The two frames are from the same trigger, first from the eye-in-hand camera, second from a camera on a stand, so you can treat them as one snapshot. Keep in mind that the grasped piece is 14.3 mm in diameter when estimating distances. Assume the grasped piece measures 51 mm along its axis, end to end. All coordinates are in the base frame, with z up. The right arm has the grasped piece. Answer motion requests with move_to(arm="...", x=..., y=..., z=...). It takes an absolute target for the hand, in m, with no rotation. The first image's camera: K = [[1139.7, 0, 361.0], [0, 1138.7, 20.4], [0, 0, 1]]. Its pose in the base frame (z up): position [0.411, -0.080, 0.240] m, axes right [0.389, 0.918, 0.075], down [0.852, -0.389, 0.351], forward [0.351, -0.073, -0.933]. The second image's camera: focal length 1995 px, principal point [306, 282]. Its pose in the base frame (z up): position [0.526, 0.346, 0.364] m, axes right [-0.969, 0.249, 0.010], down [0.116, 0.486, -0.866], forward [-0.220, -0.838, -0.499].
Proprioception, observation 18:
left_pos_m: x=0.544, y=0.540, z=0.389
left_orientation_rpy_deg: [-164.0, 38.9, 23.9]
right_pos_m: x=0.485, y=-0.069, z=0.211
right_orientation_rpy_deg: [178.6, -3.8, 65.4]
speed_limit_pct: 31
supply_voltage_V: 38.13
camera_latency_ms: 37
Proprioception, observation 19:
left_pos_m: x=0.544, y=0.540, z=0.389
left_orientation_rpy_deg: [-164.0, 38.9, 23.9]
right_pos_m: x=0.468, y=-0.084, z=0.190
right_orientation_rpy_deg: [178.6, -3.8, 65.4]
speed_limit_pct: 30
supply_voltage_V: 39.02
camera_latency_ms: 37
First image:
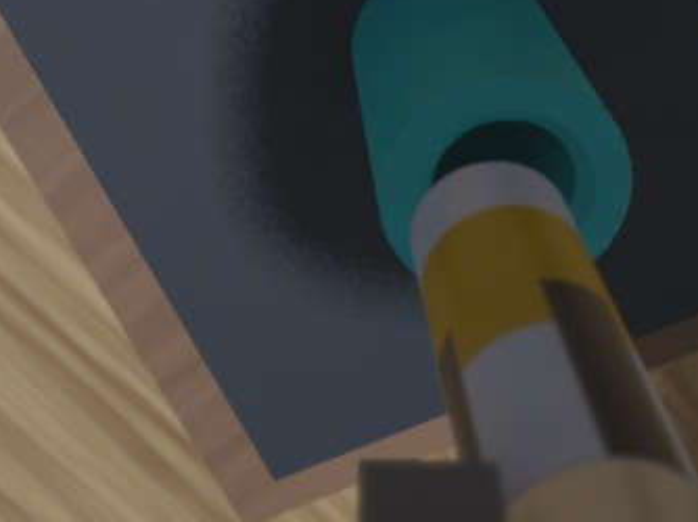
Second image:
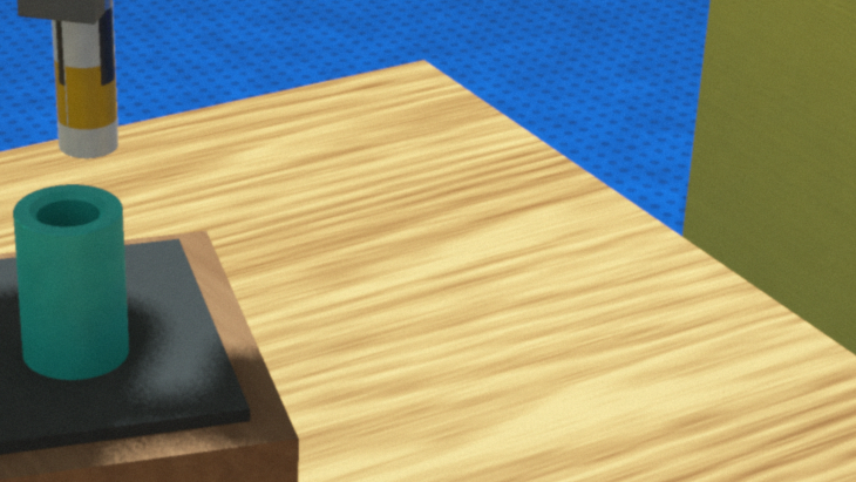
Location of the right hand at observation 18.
x=0.485, y=-0.069, z=0.211

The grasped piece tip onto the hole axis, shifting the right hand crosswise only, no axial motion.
move_to(arm="right", x=0.474, y=-0.082, z=0.190)

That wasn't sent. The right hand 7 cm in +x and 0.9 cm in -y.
move_to(arm="right", x=0.538, y=-0.093, z=0.190)
